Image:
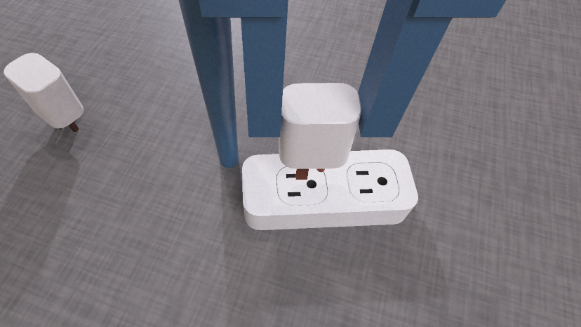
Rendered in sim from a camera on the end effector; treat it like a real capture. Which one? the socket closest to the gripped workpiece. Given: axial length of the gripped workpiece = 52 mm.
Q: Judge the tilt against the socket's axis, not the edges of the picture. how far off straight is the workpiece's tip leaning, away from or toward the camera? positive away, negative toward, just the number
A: -1.7°

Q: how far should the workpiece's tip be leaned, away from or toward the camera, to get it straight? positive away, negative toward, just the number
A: +1.7°

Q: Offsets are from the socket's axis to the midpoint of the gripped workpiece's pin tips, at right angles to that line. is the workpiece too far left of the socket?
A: no

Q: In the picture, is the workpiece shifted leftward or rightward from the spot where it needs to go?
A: It's shifted rightward.
